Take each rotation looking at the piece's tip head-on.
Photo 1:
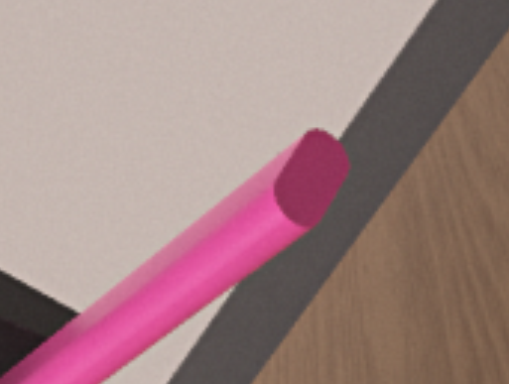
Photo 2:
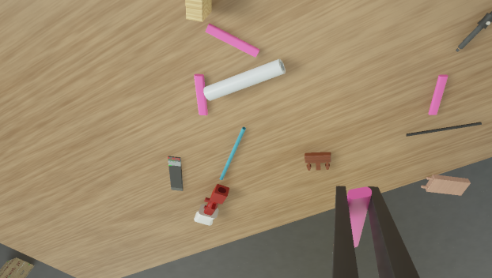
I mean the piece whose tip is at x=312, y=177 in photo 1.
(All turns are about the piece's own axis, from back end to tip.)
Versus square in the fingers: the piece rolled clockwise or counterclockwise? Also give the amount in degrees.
12° clockwise

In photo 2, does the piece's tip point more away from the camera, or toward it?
Away
